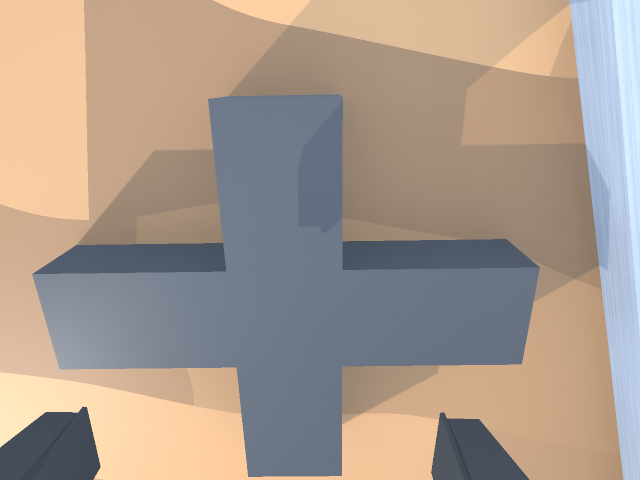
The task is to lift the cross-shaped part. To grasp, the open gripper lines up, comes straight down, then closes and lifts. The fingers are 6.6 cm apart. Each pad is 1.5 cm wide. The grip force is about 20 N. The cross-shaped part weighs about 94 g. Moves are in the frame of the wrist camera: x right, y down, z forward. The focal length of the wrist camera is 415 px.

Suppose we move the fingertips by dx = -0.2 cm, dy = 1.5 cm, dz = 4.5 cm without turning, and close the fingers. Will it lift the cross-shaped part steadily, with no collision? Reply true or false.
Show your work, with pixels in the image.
Open fingertips: (169, 416) and (388, 419)
Their height above the table: 1.0 cm
Way in: clear.
The fingers overlap it by 0.9 cm from their tips.
Width at the pads: 2.7 cm
Once gripped, the pads press on it head-on.
Weight: about 94 g
Center of mass: (289, 302), 3.9 cm horizontally from the middle of where it's gripped
The pads can hold that.
Answer: true
